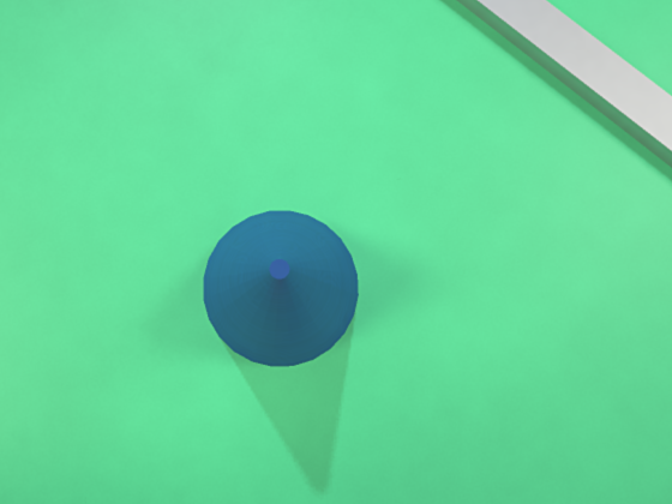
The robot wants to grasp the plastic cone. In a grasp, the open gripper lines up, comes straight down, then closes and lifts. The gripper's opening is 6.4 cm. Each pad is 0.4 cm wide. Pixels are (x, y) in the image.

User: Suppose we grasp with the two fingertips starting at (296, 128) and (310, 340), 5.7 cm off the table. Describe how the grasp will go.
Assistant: A finger catches its edge, and pushes it aside.
